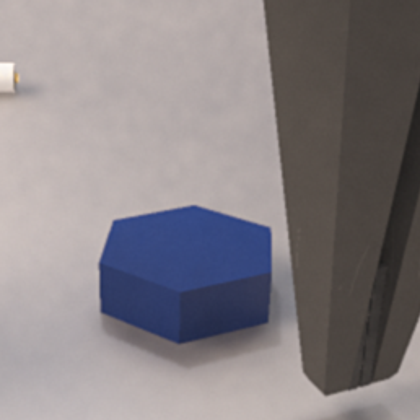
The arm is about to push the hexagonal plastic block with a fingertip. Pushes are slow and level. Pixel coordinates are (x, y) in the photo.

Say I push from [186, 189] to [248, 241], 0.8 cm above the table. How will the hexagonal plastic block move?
It slides, and turns clockwise by about 25° (seen from above).
